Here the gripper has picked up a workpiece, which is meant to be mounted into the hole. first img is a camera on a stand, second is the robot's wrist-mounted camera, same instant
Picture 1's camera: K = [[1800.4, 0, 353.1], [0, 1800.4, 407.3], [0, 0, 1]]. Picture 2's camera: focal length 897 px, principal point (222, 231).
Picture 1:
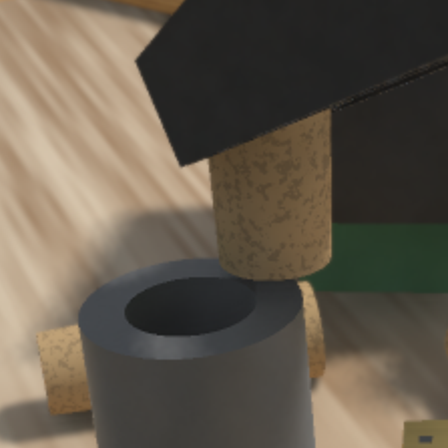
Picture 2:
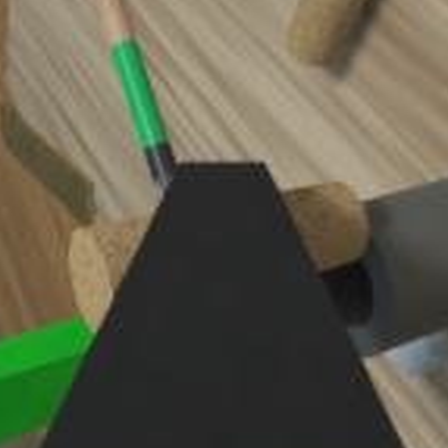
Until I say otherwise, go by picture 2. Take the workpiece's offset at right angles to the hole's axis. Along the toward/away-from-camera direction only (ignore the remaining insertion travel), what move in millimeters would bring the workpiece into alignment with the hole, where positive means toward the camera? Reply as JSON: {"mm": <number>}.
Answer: {"mm": -7.3}
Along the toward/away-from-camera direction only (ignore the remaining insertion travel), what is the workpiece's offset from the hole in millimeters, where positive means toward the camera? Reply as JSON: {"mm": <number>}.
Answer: {"mm": 7.3}
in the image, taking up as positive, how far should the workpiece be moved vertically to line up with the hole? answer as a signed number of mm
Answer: -9.9 mm
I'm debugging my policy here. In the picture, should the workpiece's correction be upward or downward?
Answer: Downward
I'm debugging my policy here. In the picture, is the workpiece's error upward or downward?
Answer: Upward
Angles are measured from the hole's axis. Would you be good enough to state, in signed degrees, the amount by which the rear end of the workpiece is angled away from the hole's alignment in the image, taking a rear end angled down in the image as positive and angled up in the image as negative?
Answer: -2°
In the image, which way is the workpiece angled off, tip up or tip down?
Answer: Tip down
